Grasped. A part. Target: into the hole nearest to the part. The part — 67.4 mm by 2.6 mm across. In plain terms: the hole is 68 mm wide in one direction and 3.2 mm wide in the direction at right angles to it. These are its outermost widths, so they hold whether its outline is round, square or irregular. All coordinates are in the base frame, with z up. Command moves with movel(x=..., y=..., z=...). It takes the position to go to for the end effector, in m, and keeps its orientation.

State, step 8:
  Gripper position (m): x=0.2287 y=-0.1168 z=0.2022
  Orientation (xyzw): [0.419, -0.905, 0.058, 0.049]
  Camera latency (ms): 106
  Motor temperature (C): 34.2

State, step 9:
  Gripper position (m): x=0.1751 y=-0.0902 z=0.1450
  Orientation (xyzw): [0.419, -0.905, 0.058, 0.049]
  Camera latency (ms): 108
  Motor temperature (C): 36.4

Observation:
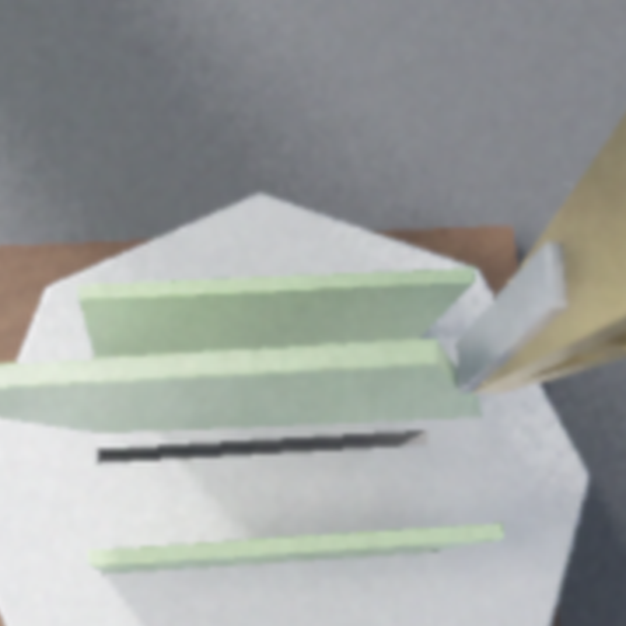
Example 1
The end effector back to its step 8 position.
movel(x=0.2287, y=-0.1168, z=0.2022)

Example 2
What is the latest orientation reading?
[0.419, -0.905, 0.058, 0.049]

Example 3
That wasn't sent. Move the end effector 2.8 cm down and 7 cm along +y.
movel(x=0.1751, y=-0.0202, z=0.1170)
